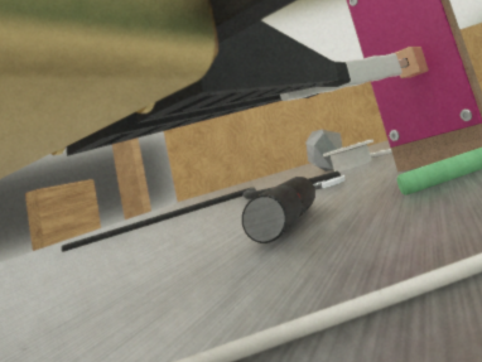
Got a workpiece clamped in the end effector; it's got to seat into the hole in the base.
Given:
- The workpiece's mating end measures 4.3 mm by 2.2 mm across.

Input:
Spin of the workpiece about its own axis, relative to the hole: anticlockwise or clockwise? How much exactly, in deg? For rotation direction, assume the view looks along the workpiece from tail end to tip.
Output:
Can't tell exactly from this view: probably between 19 degrees clockwise and 18 degrees anticlockwise. I'd look again from closer, or from another side.
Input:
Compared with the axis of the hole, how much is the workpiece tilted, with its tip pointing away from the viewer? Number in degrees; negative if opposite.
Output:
-3
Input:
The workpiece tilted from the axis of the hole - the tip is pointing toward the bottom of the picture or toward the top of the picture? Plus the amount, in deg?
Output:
5 degrees up
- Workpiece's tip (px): (405, 62)
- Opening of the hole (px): (406, 62)
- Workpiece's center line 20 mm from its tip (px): (381, 67)
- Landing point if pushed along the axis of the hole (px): (406, 62)
